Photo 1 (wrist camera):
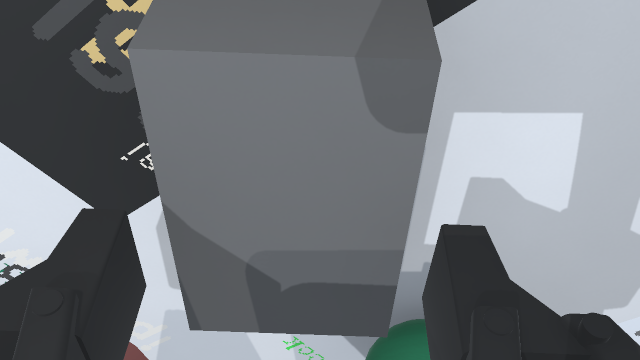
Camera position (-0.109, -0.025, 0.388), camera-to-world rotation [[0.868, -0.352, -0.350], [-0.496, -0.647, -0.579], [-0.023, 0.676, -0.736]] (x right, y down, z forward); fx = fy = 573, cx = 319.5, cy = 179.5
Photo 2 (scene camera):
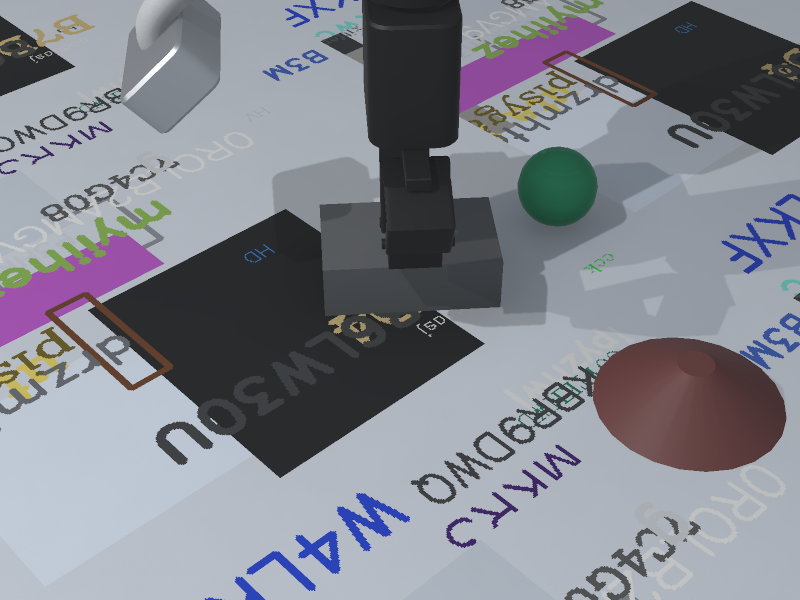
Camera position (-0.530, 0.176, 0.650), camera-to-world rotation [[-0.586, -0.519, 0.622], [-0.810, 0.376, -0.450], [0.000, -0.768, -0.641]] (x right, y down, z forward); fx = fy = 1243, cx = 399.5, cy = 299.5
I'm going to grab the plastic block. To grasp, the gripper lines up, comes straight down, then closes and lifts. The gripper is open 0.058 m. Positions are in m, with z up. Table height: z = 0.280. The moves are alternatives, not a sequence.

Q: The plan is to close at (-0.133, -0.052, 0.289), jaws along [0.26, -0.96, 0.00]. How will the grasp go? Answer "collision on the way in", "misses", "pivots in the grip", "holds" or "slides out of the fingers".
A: collision on the way in

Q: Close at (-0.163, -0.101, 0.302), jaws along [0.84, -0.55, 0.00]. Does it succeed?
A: Yes.

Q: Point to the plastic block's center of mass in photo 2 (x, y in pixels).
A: (408, 255)

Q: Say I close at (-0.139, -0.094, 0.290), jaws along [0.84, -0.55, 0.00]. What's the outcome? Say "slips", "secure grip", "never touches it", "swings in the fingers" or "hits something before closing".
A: hits something before closing

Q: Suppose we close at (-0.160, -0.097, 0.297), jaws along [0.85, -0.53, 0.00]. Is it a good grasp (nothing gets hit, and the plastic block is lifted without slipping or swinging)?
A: Yes.
